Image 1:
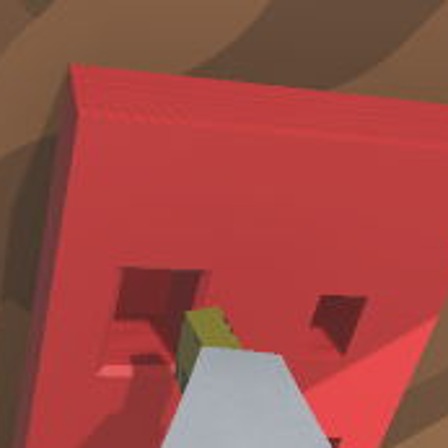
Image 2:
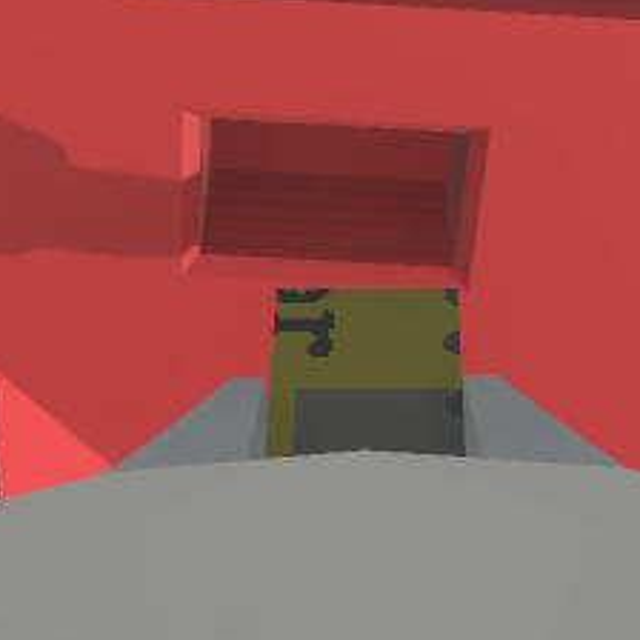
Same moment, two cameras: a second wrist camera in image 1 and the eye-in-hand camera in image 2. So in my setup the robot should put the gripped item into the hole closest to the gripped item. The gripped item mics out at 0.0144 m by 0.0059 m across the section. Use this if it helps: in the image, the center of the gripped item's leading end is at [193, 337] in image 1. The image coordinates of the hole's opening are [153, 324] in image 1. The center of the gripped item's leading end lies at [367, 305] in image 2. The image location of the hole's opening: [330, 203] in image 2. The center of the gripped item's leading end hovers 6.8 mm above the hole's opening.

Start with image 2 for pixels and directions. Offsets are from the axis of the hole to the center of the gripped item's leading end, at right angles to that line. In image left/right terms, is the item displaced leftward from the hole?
No
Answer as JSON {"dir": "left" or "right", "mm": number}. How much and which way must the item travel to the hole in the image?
{"dir": "left", "mm": 3.0}
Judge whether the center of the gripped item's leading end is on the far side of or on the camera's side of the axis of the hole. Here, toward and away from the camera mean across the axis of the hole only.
far side
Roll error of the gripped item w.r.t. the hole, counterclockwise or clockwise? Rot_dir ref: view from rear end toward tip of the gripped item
counterclockwise
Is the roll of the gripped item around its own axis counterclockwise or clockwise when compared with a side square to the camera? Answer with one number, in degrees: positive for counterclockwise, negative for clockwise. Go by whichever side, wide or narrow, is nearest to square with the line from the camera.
0.9
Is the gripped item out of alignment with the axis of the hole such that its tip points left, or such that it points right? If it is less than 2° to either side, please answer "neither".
neither
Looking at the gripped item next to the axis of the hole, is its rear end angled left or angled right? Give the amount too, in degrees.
left, 0.7°
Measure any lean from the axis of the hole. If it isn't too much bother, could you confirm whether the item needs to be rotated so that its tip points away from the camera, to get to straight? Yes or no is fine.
Yes
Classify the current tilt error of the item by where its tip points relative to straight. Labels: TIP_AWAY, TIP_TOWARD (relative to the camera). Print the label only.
TIP_TOWARD
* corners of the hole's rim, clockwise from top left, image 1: [125, 273], [203, 276], [178, 370], [104, 370]
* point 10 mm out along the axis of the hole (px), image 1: [162, 366]
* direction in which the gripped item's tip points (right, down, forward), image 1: [-0.39, -0.57, 0.73]
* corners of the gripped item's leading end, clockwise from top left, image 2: [289, 288], [444, 288], [443, 321], [291, 321]
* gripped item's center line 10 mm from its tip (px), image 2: [366, 400]
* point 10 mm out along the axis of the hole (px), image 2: [329, 274]
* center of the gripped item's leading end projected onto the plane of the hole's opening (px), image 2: [366, 257]
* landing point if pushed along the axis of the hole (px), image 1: [185, 310]
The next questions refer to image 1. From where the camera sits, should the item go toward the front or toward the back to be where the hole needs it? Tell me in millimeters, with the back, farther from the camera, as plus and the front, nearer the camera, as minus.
+1.2 mm
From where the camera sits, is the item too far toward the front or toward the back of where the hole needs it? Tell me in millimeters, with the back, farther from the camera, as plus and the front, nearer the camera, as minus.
-1.2 mm
